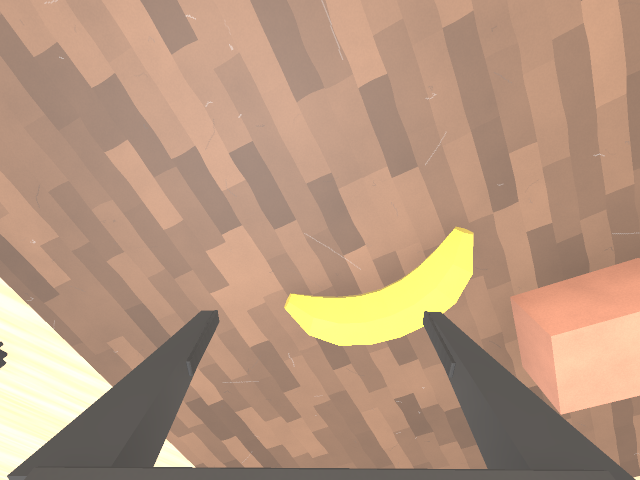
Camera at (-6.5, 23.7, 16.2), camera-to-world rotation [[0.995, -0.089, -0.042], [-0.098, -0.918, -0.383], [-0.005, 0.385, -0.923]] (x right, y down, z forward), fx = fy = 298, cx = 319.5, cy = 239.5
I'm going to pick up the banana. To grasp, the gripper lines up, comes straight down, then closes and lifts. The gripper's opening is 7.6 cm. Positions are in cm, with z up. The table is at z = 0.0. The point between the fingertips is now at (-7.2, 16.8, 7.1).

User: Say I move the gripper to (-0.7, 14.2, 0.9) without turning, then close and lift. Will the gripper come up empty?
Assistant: No.
